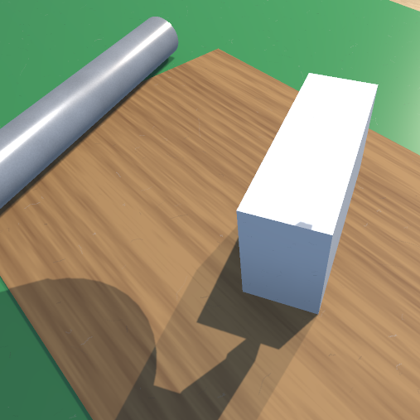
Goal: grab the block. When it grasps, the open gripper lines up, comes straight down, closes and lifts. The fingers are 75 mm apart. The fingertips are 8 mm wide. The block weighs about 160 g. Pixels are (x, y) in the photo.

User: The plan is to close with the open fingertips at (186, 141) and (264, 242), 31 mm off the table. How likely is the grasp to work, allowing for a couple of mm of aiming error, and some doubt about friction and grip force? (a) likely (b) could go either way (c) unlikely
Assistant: c
